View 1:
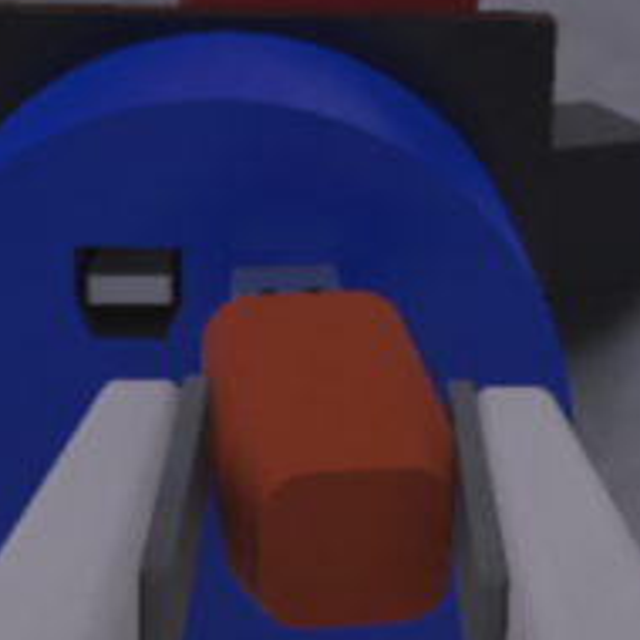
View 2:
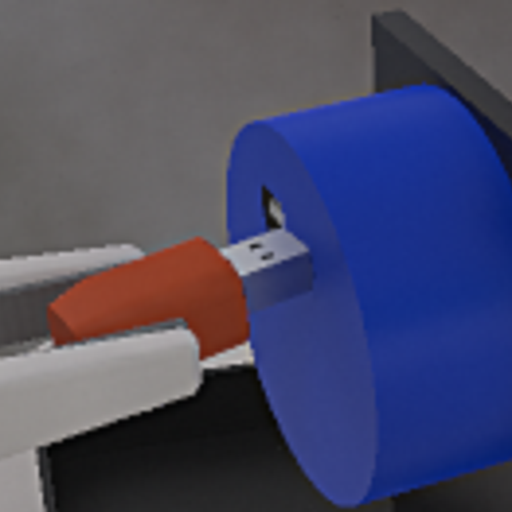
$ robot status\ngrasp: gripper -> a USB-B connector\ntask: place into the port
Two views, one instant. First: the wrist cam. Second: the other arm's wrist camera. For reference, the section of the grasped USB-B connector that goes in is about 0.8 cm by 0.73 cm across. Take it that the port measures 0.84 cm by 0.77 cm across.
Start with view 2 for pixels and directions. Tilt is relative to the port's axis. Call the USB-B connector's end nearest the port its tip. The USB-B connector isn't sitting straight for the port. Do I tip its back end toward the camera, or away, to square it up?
Away
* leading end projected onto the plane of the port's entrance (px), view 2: (304, 259)
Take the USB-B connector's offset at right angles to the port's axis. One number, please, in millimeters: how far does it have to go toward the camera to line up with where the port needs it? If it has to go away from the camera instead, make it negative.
-9.9 mm
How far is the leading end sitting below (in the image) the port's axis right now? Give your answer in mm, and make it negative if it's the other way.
7.0
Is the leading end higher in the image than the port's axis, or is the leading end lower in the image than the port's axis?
lower
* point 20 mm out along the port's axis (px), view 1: (103, 394)
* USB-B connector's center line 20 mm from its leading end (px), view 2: (172, 308)
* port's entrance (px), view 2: (272, 216)
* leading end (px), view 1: (281, 308)
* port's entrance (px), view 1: (128, 293)
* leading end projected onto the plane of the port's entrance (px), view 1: (281, 305)
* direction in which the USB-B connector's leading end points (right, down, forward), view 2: [0.84, -0.38, 0.40]
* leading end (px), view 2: (300, 260)
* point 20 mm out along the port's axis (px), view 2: (141, 249)
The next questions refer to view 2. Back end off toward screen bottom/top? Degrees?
Toward screen bottom, 6°
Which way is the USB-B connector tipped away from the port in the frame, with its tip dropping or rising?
rising
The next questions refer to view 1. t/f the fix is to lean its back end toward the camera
true
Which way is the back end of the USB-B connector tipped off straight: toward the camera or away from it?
The back end is tipped away from the camera.
